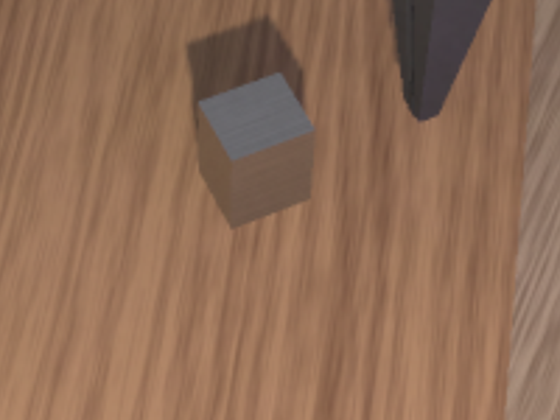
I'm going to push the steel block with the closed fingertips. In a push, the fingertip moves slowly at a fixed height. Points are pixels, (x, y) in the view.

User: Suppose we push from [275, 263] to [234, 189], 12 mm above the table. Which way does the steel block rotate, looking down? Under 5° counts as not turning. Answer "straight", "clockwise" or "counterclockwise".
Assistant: clockwise
